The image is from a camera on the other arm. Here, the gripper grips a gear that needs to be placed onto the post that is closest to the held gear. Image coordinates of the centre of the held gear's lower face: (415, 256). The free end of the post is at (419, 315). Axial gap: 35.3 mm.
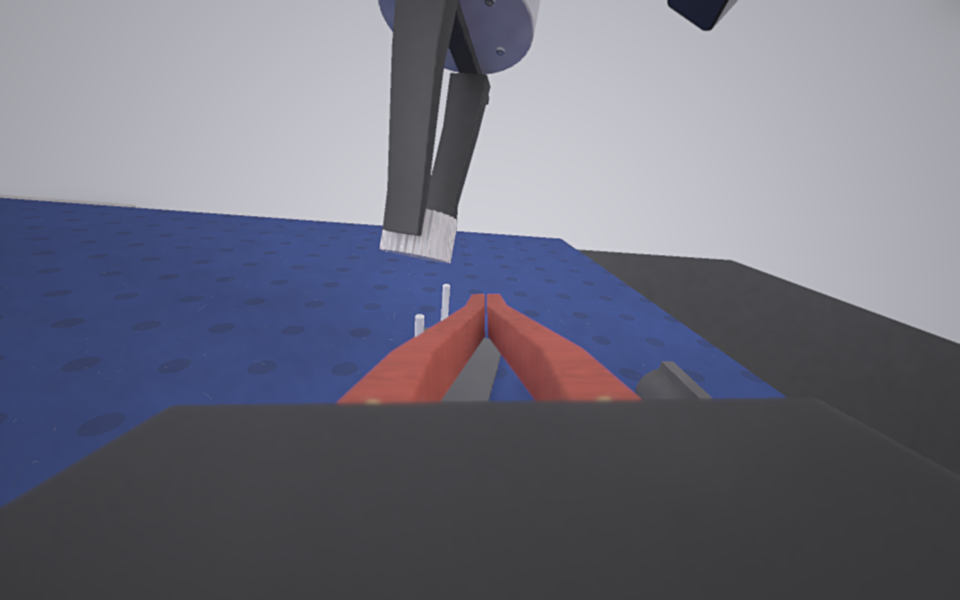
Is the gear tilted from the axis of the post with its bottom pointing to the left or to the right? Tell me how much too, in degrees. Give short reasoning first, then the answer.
Bottom at (415, 256)
10 mm back along its center line: (418, 238)
If it were straight, that would be at (416, 238)
The difference has a component of 2.7 px to the right
At about 1.88 px/mm, that's 2.7 / 1.88 = 1.4 mm
Its back end leans asin(1.4 / 10) = 8° that way, so its bottom points to the left
Answer: left, 8 deg

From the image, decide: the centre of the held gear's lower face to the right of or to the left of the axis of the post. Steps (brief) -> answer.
Bottom at (415, 256), post at (419, 315)
Gap along the axis ≈ 35.3 mm
Pushed straight on, it lands at (414, 314)
Its miss has a component of 5.5 px to the left
Scale that way ≈ 1.74 px/mm
Offset = 5.5 / 1.74 = 3.2 mm
Answer: left

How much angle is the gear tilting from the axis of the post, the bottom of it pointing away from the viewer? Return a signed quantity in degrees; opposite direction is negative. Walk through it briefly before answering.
If it were straight, the gear would be seen about 74° from end-on
It's seen about 93° from end-on
Its back end leans 93 - 74 = 19° away from the viewer, so its bottom points toward the viewer
Answer: -19
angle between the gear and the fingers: 0 deg
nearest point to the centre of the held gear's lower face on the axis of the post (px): (421, 257)
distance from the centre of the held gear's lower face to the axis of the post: 3.5 mm
